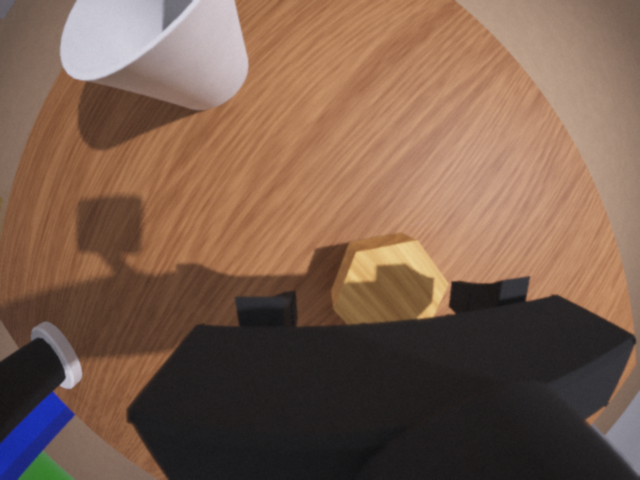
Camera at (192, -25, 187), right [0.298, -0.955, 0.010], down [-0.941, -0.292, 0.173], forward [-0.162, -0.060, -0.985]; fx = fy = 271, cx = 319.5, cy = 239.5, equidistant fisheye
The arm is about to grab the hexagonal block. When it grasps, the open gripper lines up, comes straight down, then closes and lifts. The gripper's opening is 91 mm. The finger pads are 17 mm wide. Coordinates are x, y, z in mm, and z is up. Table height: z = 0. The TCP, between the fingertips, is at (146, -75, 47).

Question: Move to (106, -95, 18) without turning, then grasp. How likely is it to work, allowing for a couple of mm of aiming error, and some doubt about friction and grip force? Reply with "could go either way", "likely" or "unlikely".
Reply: could go either way

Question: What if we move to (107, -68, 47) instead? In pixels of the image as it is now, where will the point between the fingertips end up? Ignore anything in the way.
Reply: (344, 353)

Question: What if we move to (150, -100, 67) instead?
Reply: (432, 318)

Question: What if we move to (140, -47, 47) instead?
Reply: (328, 296)

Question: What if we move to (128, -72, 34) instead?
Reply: (358, 317)

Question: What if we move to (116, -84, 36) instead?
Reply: (371, 339)

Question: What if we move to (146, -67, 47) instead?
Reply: (365, 297)

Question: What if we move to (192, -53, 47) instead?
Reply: (368, 210)
